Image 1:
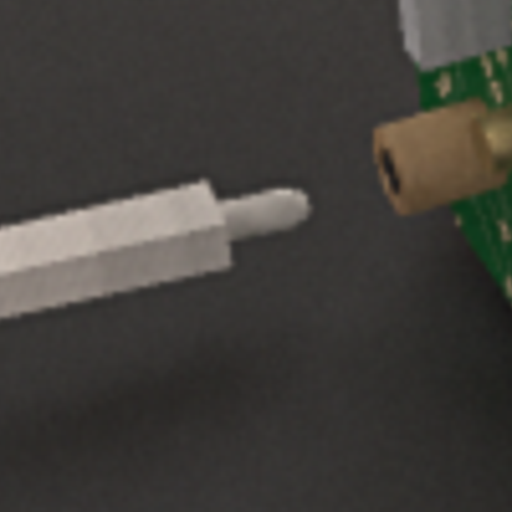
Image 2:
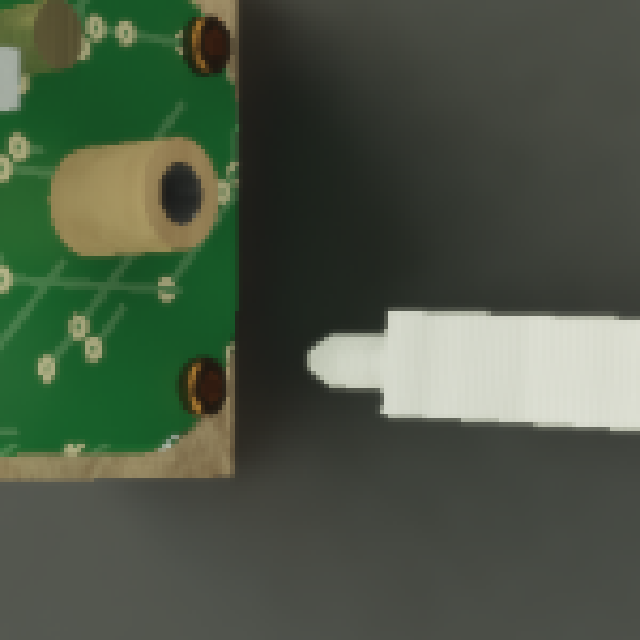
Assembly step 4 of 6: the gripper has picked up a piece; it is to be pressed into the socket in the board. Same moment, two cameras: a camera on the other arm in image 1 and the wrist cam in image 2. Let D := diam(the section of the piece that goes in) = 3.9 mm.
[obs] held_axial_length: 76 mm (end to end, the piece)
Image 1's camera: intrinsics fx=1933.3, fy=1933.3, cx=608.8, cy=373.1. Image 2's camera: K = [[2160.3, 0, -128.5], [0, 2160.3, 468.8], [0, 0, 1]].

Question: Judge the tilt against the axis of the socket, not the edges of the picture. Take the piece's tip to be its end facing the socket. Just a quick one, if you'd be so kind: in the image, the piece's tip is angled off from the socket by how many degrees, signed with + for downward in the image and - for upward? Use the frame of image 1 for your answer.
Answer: +4°

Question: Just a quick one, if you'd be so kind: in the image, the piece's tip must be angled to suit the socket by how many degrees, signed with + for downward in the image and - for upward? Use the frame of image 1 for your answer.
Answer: -4°

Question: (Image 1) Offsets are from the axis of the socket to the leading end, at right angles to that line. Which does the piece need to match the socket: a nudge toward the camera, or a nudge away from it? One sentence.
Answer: It needs a nudge toward the camera.

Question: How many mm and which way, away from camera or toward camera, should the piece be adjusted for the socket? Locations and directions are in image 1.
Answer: 15.5 mm toward the camera.

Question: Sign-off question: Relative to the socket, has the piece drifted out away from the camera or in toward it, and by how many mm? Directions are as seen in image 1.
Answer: Out away from the camera, 15.5 mm
